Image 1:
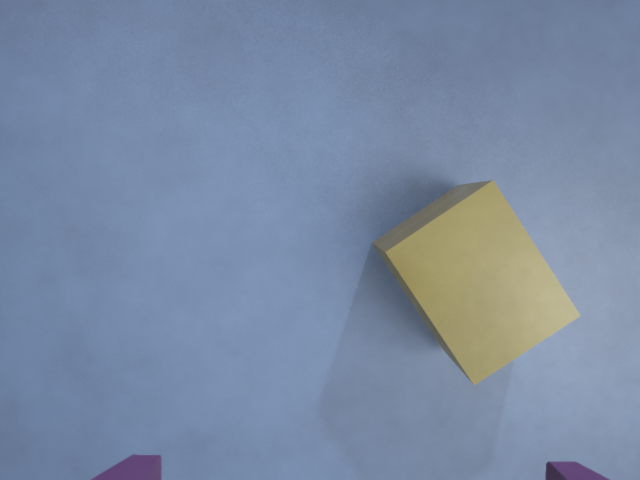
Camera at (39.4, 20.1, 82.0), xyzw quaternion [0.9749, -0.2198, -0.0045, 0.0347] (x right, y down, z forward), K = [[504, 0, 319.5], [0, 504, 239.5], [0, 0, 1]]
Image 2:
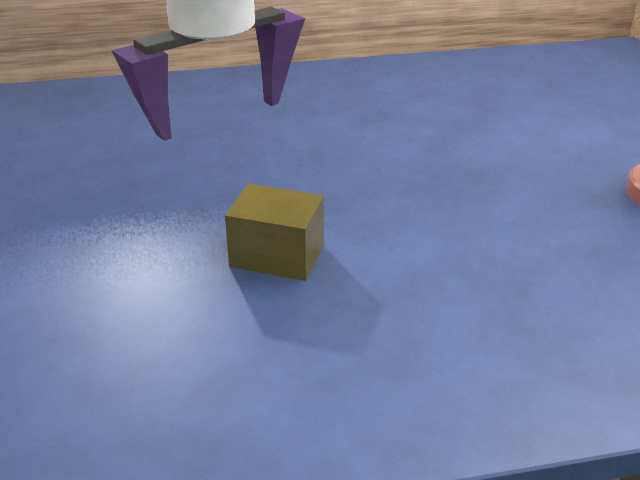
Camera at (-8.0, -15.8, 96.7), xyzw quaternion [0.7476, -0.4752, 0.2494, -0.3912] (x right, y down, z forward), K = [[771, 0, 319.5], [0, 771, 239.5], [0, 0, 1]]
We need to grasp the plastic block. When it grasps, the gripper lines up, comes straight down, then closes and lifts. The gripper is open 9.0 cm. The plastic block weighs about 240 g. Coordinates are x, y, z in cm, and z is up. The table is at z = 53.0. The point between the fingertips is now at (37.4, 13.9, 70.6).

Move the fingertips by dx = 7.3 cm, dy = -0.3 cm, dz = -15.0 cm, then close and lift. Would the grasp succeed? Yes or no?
Yes

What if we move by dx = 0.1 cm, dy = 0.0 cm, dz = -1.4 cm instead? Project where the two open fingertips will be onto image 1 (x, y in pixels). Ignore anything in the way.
(178, 445) and (522, 451)

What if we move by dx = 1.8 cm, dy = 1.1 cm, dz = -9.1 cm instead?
(257, 316) and (475, 320)
